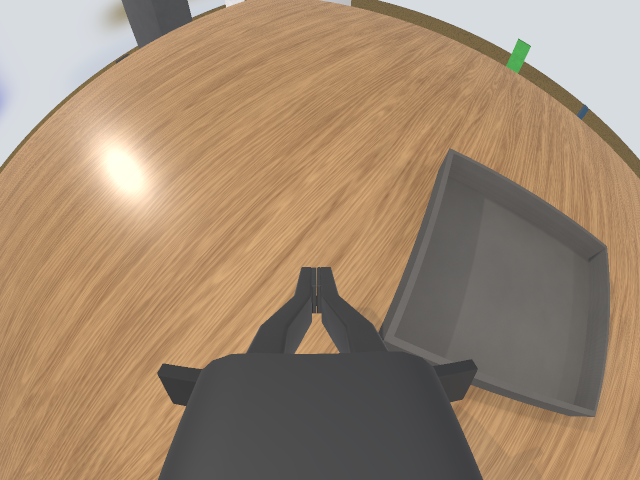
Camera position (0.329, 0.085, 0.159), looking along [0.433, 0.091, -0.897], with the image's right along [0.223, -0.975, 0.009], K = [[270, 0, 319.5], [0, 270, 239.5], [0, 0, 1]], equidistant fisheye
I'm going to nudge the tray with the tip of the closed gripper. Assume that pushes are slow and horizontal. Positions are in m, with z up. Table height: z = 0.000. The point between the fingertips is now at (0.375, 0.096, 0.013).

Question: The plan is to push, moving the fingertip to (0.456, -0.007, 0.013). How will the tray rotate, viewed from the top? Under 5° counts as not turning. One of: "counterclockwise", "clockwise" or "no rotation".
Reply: clockwise

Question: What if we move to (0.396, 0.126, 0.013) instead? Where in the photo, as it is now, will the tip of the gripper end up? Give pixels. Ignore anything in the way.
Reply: (275, 236)

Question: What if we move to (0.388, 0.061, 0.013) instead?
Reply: (380, 271)

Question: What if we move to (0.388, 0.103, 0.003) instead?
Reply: (310, 263)

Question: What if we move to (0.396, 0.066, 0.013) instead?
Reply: (373, 257)
